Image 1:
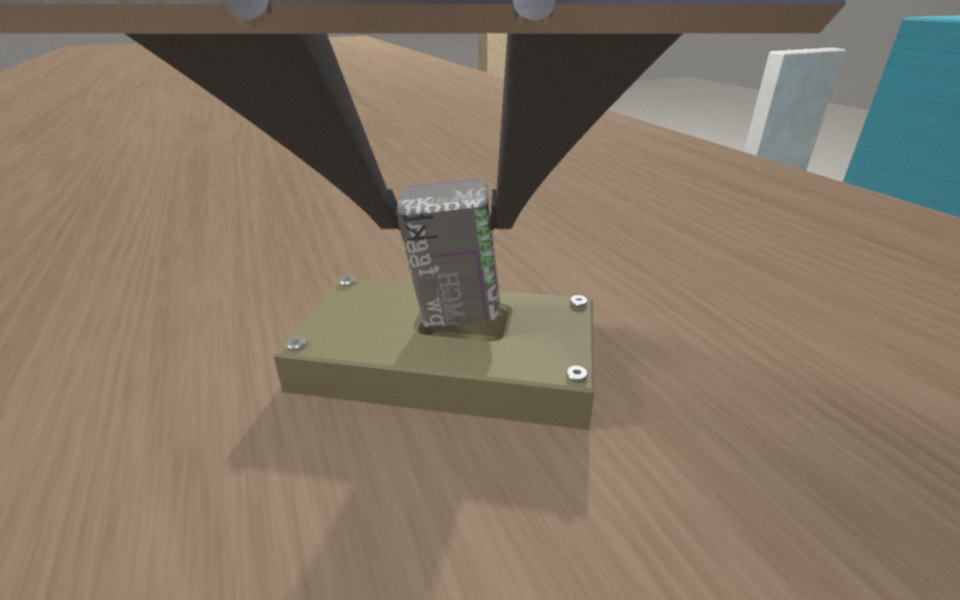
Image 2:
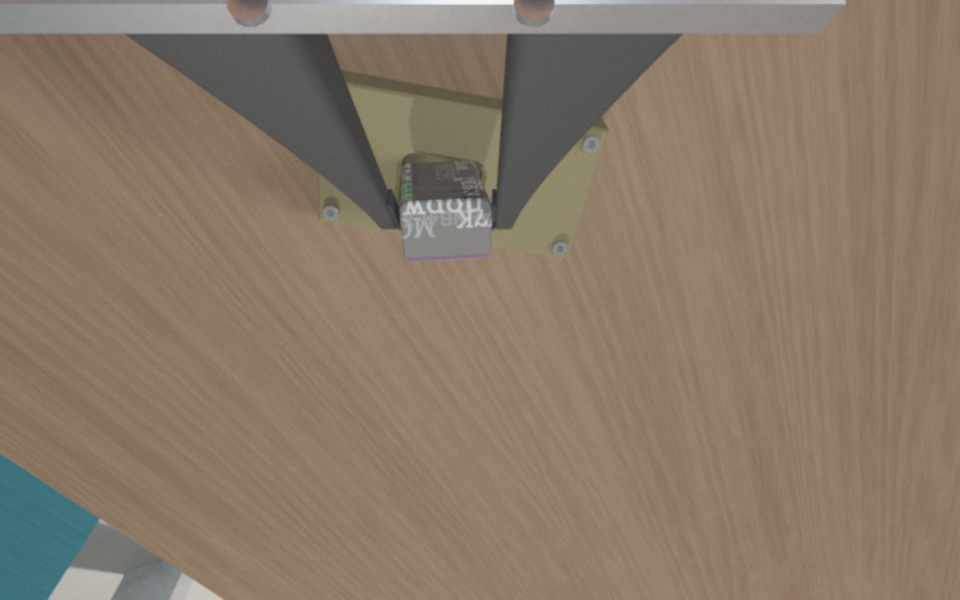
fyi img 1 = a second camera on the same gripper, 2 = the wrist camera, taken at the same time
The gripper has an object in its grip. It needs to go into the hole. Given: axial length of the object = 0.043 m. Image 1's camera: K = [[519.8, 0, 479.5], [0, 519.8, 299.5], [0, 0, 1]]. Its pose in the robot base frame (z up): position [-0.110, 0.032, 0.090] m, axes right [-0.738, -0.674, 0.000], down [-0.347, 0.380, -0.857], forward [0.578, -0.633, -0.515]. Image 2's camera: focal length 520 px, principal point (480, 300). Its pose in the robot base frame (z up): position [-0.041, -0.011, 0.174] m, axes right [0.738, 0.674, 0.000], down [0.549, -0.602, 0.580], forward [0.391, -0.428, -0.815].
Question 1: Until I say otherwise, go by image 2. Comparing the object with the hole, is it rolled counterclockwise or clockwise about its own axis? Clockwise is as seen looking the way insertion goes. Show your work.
Across its tip, its midline runs from (404, 188) to (474, 186)
Matched to the hole, that would run from (404, 182) to (474, 191)
So it's rolled about 10° counterclockwise
Answer: counterclockwise

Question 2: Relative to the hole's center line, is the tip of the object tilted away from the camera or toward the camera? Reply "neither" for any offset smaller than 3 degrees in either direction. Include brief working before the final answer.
If it were straight, the object would be seen about 24° from end-on
It's seen about 17° from end-on
Its back end leans 24 - 17 = 7° toward the camera, so its tip points away from the camera
Answer: away

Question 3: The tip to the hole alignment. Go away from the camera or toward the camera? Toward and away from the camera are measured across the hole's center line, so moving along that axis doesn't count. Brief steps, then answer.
Image 2: tip at (439, 187), hole at (439, 187)
Image 1: tip at (462, 307), hole at (464, 317)
Let g be the gap along the axis, d the offset away from image 2's camera, and s the offset to the right in image 2
s ≈ -0.1 mm
In image 2 it looks -0.2 mm out along the axis: 0.4 g + 0.92 d = -0.2
In image 1 it looks 3.6 mm out along the axis: 0.84 g + 0.53 d + 0.12 s = 3.6
Solving: g = 6.1 mm, d = -2.9 mm
Answer: away

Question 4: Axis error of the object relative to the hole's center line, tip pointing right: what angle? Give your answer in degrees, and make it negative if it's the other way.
-5

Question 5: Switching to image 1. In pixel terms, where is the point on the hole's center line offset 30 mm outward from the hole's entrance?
(462, 242)

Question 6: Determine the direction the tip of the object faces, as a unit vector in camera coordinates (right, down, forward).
[0.12, 0.79, 0.60]

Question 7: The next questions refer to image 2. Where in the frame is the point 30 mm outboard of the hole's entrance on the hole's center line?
(434, 224)

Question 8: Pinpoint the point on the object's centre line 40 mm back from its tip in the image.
(446, 226)

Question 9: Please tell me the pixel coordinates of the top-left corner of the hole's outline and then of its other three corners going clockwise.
(402, 152), (484, 166), (474, 220), (397, 208)

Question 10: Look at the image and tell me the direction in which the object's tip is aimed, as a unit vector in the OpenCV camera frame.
[-0.12, -0.49, 0.87]

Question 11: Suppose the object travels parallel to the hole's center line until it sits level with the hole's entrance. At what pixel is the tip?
(440, 180)

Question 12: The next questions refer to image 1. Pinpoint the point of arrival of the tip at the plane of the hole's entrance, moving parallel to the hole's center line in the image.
(462, 322)
